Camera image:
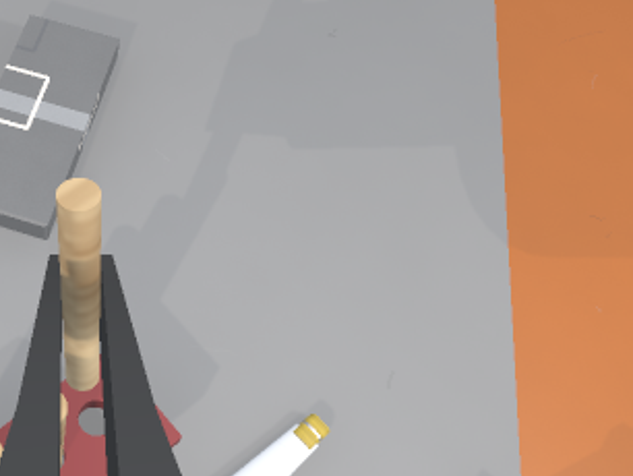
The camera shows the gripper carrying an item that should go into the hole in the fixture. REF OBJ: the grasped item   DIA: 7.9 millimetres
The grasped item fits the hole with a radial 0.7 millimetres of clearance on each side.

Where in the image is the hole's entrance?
(95, 418)
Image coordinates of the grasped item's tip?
(82, 375)
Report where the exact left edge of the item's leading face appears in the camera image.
(65, 373)
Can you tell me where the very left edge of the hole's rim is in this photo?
(78, 414)
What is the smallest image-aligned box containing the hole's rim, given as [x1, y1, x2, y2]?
[78, 400, 113, 435]
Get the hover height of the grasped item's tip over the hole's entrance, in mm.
23.0
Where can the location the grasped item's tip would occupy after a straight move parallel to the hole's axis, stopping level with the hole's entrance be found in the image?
(78, 403)
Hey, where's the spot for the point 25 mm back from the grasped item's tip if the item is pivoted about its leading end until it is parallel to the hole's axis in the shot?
(88, 338)
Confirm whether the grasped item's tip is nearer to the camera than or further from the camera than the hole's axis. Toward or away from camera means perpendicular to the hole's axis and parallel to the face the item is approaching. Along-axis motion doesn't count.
Further
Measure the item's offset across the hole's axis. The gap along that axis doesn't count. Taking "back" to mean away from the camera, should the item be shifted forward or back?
forward
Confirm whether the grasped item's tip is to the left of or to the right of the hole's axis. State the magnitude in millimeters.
5.1 mm left
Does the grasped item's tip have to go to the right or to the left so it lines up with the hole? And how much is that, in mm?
5.1 mm right
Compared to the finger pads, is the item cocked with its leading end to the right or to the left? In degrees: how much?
1° right
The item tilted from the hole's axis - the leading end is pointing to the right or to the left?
Right
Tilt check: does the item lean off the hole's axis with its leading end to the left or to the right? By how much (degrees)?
5° right
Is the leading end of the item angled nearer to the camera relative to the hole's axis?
Yes
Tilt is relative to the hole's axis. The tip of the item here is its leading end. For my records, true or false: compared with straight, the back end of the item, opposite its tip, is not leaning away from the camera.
False
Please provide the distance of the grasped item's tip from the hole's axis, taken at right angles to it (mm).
5.8
